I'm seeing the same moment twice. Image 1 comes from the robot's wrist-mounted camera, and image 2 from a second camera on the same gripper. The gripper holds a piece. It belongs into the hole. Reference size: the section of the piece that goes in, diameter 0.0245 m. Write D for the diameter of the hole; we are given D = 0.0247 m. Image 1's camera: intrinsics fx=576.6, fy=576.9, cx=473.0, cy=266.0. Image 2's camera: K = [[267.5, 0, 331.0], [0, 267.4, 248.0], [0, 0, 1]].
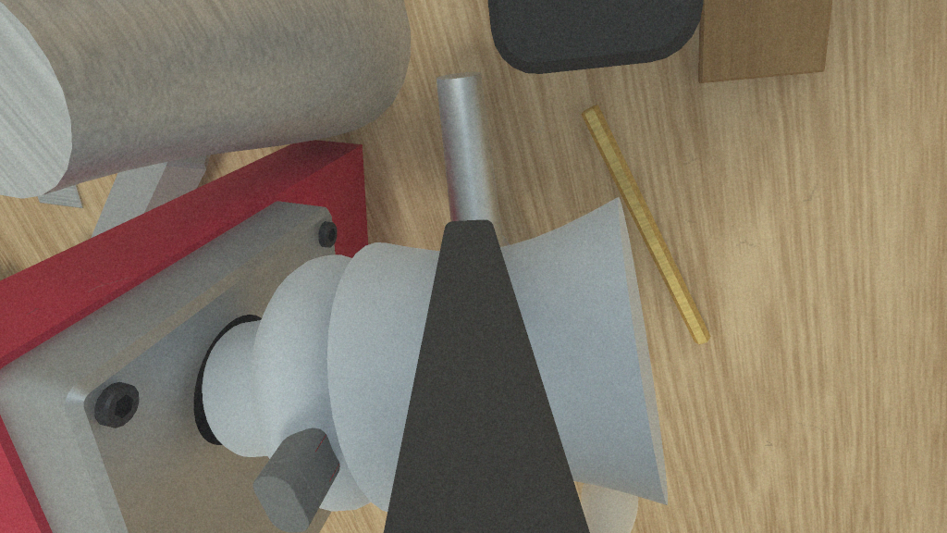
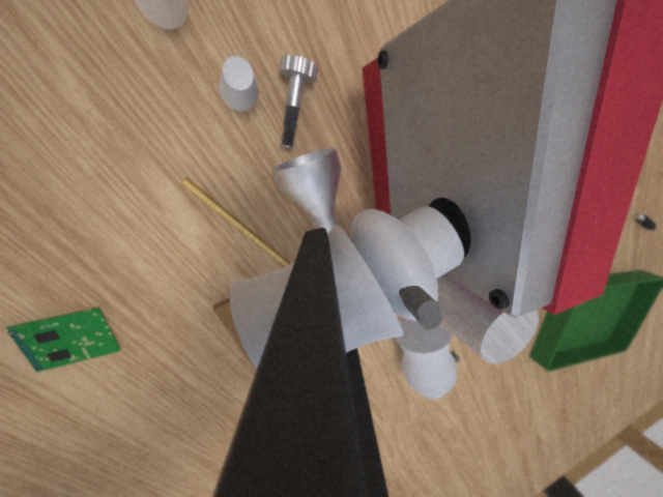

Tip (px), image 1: [249, 388]
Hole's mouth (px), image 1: [238, 378]
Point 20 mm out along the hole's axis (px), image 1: [334, 398]
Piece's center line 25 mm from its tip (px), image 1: [368, 375]
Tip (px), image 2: [440, 234]
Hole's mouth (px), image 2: [445, 230]
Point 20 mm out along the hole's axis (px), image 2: [397, 244]
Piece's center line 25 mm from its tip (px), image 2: [381, 269]
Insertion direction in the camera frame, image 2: [0.94, -0.27, 0.21]
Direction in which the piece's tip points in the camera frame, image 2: [0.86, -0.50, 0.03]
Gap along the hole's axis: 4 mm
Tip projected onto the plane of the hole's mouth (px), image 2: [449, 232]
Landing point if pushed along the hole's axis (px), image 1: [232, 384]
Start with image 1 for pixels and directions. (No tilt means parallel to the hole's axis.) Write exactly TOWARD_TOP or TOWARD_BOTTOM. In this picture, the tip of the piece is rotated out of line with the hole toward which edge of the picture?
TOWARD_BOTTOM
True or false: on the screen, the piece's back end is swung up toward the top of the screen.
True
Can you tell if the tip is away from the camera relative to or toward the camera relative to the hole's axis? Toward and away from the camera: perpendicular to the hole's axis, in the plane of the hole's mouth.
Toward
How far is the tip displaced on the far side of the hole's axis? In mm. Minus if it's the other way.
-2
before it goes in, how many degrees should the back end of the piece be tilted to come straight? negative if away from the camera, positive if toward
-10°
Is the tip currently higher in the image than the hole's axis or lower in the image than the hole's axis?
Lower
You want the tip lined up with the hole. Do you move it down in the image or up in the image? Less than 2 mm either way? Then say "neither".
neither
